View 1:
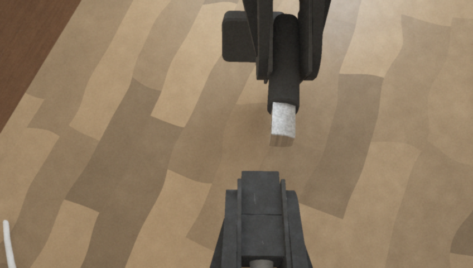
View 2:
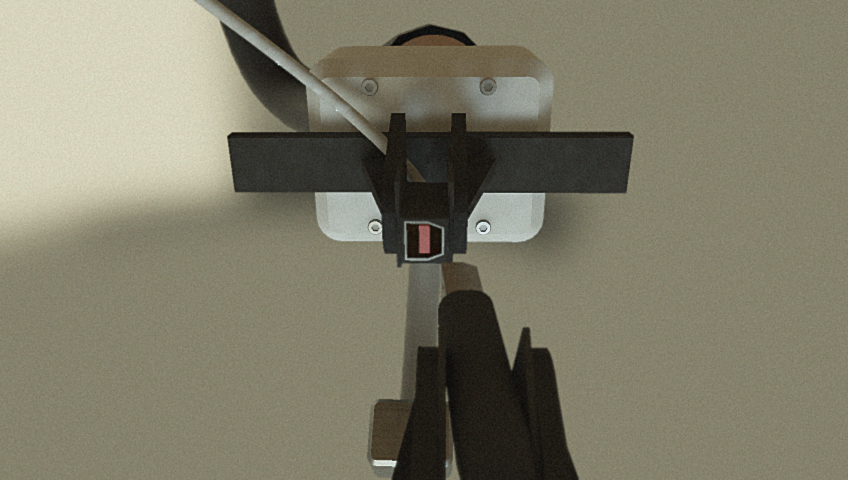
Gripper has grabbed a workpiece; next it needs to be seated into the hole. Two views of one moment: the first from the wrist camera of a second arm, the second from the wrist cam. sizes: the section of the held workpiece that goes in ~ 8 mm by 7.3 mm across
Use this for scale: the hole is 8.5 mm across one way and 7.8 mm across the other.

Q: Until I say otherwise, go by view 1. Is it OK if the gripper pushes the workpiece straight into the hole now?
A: No. Swing the workpiece's back end 5 degrees left and 4 degrees away from the camera, pivoting on its tip. Shift the workpiece 7.6 mm left and 2.3 mm away from the camera. Then guide it straight in.
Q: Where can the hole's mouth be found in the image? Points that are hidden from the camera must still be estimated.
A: (259, 179)
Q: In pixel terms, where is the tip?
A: (282, 141)
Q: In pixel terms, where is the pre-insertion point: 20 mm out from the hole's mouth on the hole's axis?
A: (257, 124)
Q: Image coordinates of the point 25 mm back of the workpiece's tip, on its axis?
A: (283, 78)
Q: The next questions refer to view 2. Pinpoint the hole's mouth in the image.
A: (424, 241)
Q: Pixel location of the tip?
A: (458, 278)
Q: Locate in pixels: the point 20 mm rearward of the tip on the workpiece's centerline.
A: (470, 339)
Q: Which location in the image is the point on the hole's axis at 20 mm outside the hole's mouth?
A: (421, 284)
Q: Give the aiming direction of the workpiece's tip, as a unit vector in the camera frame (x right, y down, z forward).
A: [-0.06, -0.47, 0.88]
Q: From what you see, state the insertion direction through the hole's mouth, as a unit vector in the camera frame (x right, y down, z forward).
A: [0.03, -0.40, 0.91]
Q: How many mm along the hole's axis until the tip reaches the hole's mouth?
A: 11.5 mm
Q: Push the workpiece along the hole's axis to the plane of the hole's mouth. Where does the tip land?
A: (457, 254)
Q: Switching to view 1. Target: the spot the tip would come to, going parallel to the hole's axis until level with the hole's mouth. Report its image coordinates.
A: (284, 174)
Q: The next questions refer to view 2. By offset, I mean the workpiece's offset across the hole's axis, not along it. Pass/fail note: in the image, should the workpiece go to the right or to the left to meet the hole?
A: To the left
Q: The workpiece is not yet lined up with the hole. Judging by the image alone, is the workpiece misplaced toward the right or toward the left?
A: Toward the right
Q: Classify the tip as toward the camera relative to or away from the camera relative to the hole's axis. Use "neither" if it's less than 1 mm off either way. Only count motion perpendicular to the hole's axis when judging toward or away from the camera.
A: Away
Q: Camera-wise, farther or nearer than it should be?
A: Farther
